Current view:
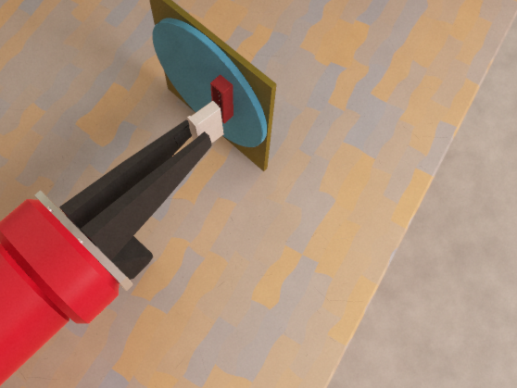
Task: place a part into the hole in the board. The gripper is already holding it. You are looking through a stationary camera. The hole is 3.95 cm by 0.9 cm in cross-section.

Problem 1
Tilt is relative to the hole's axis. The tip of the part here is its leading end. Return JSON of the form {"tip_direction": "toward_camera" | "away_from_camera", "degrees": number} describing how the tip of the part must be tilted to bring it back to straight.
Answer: {"tip_direction": "away_from_camera", "degrees": 5}
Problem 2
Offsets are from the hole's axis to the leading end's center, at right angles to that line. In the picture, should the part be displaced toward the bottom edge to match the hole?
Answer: No
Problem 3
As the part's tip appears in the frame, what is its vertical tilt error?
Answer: Tip tilted down
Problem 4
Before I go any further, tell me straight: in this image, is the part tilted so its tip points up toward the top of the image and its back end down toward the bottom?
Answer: No
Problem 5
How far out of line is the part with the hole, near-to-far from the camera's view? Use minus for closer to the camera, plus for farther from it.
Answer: -3 mm
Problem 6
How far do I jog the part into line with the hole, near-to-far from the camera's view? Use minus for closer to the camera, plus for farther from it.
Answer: +3 mm
